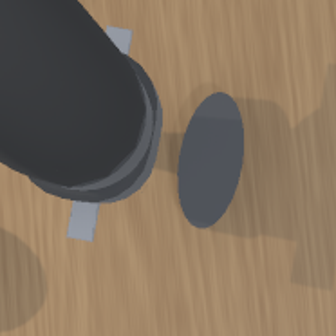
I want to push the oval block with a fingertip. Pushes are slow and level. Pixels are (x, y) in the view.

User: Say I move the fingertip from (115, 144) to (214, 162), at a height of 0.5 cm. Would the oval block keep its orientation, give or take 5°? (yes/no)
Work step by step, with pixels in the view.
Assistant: In the view, it goes mostly right.
The center of mass is at (210, 161).
The push's line passes through the center of mass.
Pushing right, through the center of mass, slides it with almost no turn.
Answer: yes
